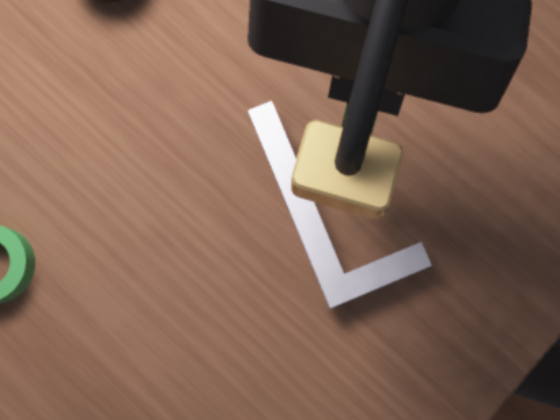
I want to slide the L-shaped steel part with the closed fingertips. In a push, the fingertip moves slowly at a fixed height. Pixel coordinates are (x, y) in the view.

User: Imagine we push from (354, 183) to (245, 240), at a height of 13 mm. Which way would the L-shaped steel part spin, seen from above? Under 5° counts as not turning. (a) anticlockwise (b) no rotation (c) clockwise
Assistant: a
